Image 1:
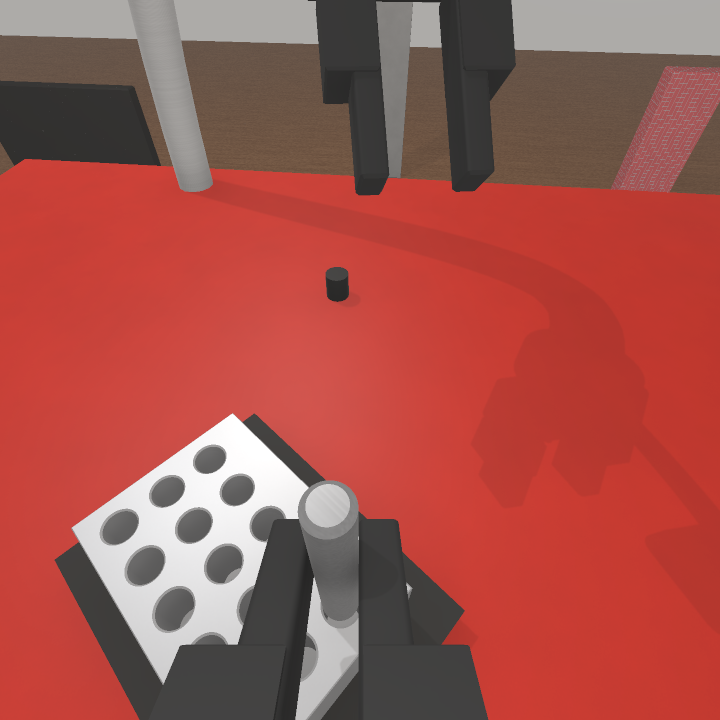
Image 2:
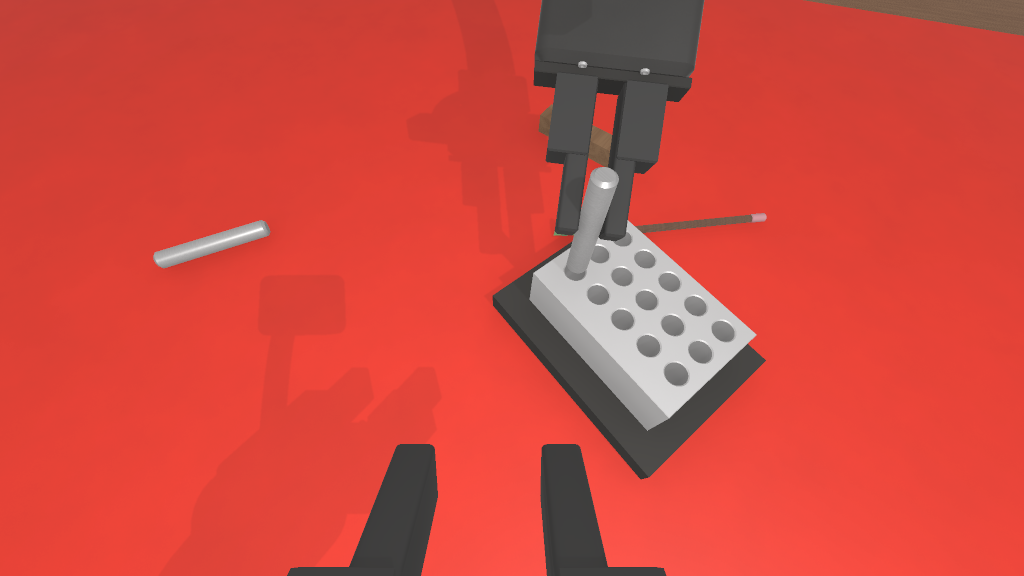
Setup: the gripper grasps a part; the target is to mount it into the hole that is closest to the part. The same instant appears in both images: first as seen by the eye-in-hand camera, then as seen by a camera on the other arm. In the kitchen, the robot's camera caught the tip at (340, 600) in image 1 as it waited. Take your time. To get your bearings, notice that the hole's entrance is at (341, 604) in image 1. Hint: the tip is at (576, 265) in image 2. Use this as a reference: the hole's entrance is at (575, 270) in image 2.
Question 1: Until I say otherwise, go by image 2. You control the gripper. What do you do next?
It's lined up and straight, so push it straight in.
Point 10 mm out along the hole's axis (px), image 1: (340, 597)
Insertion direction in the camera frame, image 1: [0.00, 0.67, 0.74]
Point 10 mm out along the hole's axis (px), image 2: (577, 262)
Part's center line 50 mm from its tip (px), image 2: (591, 219)
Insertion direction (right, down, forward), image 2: [-0.03, 0.47, 0.88]
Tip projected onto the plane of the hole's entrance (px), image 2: (575, 270)
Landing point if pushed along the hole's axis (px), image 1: (341, 604)
